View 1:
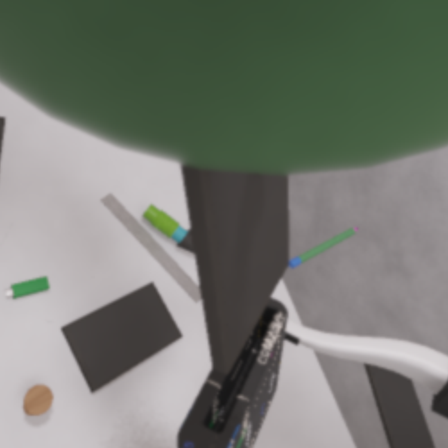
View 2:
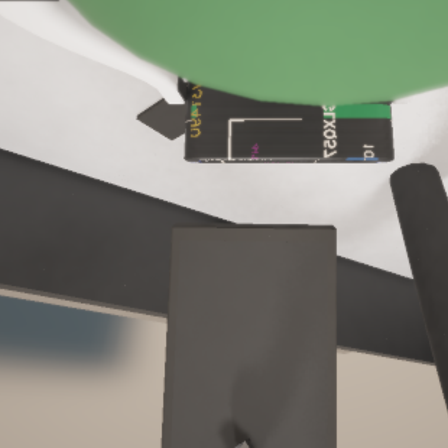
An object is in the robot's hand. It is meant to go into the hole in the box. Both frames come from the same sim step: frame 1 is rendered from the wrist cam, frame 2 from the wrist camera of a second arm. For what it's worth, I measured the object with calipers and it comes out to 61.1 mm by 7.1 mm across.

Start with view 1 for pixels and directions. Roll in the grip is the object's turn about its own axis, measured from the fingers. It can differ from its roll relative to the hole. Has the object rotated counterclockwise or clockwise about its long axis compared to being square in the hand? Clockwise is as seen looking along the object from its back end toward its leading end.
clockwise
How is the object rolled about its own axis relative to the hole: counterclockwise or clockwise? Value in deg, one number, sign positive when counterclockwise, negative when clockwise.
-2.1
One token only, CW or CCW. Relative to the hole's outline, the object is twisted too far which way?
CW
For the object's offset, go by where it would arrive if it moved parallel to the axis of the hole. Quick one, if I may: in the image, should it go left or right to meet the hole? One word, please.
left
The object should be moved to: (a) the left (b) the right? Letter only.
a
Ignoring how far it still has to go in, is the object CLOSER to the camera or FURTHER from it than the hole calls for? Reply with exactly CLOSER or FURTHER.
FURTHER
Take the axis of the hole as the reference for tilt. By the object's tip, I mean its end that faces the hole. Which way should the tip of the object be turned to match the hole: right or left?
Left
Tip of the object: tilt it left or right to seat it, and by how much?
Left by 5.8°
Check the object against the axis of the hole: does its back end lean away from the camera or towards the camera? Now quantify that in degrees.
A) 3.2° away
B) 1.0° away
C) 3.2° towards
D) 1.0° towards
A
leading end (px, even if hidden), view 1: (254, 310)
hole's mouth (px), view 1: (243, 360)
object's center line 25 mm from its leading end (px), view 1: (251, 267)
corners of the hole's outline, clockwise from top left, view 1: (262, 303), (278, 309), (220, 432), (201, 422)
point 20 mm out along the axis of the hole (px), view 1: (245, 333)
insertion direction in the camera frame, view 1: [0.00, 0.79, 0.61]
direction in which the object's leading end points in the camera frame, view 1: [0.09, 0.83, 0.55]
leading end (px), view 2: (254, 225)
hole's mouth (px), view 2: (278, 161)
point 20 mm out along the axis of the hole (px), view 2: (278, 214)
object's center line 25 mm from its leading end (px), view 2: (253, 294)
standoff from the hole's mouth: 24 mm
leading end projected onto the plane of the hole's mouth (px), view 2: (255, 161)
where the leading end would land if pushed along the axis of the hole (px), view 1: (251, 343)
